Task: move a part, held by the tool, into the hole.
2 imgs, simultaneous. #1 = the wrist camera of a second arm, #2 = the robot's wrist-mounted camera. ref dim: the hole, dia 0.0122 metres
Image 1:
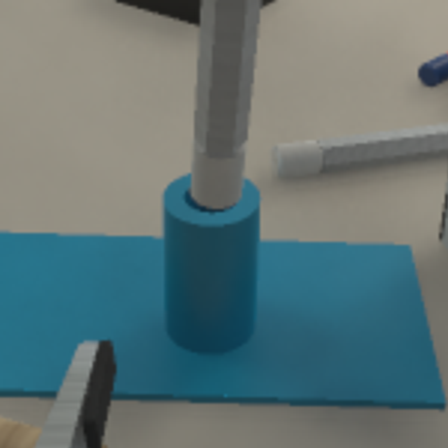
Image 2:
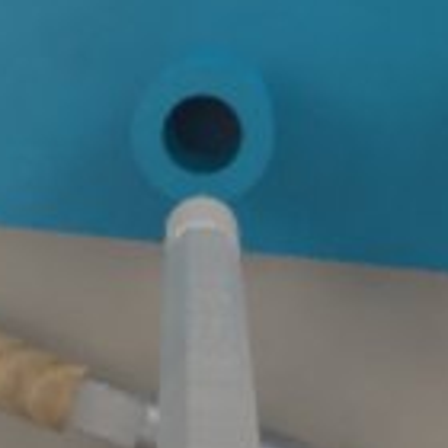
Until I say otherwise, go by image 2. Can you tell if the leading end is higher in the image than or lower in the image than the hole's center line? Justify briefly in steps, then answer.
Leading end at (201, 229), hole at (202, 134)
Gap along the axis ≈ 9.2 mm
Pushed straight in, it lands at (204, 220)
Its miss has a component of 85.8 px down in the image
Scale that way ≈ 6.6 px/mm
Offset = 85.8 / 6.6 = 13.0 mm
Answer: Lower
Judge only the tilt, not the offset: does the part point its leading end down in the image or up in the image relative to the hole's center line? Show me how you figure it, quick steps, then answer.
Leading end at (201, 229)
50 mm back along its center line: (205, 350)
If it were straight, that would be at (185, 294)
The difference has a component of 56.5 px down in the image
At about 8.49 px/mm, that's 56.5 / 8.49 = 6.7 mm
Its rear end leans asin(6.7 / 50) = 8° that way, so its leading end points up in the image
Answer: Up
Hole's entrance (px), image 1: (211, 196)
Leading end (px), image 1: (215, 194)
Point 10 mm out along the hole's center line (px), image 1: (212, 157)
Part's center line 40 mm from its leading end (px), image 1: (229, 23)
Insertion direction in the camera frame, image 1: [-0.03, 0.89, 0.45]
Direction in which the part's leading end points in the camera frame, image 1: [-0.09, 0.83, 0.56]
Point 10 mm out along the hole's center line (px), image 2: (199, 141)
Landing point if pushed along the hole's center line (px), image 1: (215, 232)
